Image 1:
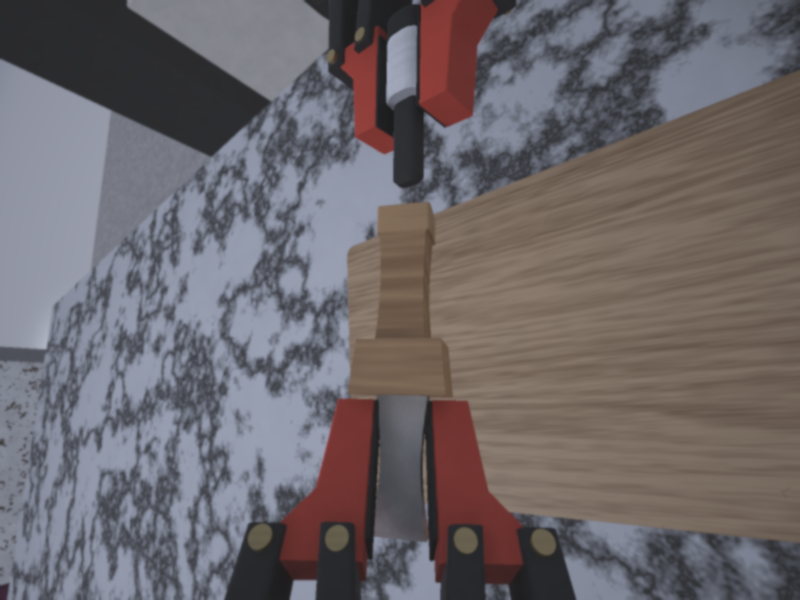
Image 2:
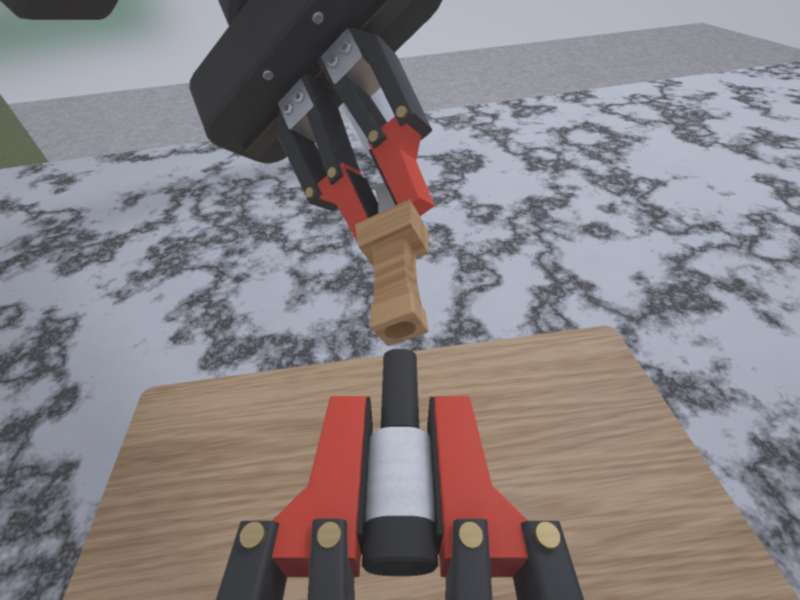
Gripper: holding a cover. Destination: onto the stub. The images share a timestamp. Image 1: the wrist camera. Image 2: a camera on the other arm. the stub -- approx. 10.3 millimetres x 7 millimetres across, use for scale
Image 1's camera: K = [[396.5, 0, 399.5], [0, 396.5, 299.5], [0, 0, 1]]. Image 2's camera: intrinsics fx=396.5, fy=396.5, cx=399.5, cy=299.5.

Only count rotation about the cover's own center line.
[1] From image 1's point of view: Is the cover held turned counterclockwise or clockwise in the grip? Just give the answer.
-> Counterclockwise
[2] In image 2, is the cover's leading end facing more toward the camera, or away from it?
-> Toward
